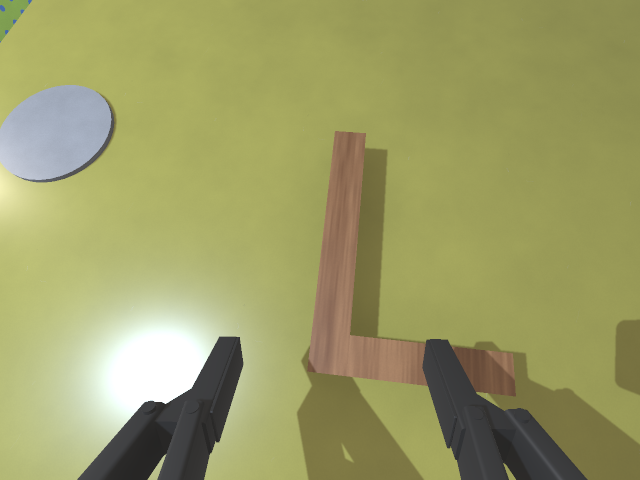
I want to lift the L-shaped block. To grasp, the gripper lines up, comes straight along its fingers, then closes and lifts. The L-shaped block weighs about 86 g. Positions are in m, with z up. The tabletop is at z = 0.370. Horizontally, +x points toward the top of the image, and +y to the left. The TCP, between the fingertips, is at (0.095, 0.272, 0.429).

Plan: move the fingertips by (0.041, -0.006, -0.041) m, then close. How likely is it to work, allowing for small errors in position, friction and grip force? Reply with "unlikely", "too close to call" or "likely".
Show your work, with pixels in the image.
Open fingertips: (273, 281) and (409, 282)
Their height above the table: 0.018 m
Way in: clear.
The fingers overlap it by 0.023 m from their tips.
Width at the pads: 0.022 m
Once gripped, the pads press on it head-on.
Weight: about 86 g
Center of mass: (367, 285)
The pads can hold that.
Answer: likely

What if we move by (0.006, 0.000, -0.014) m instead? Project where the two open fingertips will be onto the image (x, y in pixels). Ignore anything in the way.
(248, 339) and (415, 341)

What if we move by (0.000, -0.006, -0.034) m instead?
(268, 353) and (419, 355)
